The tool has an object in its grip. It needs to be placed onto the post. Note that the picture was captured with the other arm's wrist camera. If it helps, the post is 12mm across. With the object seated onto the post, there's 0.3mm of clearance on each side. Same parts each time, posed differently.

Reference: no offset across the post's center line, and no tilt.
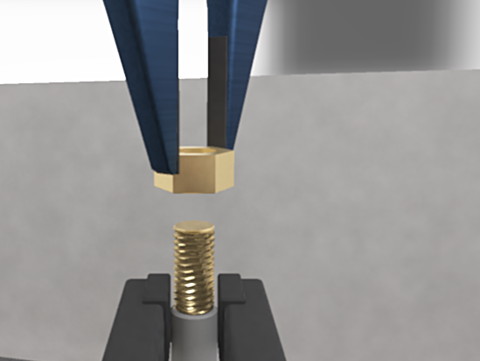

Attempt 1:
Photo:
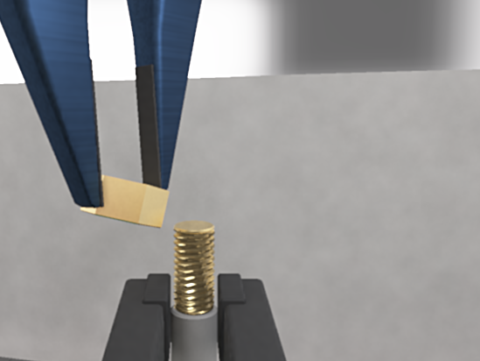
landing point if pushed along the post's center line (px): [120, 232]
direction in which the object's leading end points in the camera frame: [-0.21, 0.97, -0.09]
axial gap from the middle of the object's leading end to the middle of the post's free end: 3.5 mm

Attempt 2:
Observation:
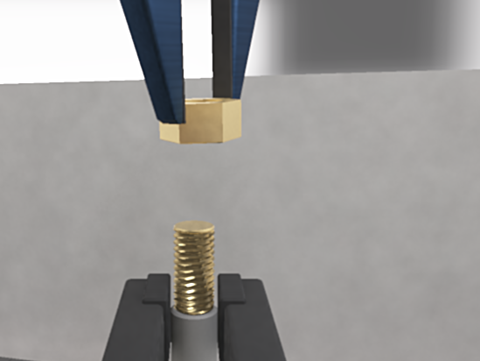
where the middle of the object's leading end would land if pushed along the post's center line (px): [200, 226]
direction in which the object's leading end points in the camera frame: [0.03, 0.98, 0.20]
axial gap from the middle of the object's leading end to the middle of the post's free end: 24.7 mm

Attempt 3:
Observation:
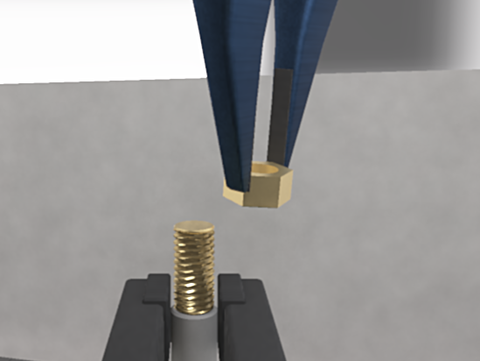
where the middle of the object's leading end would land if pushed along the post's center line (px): [256, 205]
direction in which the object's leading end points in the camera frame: [-0.05, 0.96, 0.26]
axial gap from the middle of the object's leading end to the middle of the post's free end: 2.5 mm

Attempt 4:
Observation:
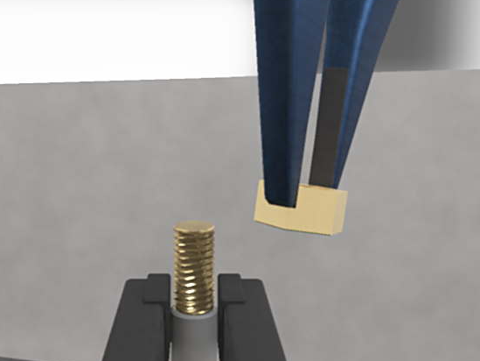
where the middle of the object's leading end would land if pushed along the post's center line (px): [297, 243]
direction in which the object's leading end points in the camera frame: [-0.13, 0.99, 0.04]
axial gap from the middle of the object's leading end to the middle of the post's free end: 4.4 mm
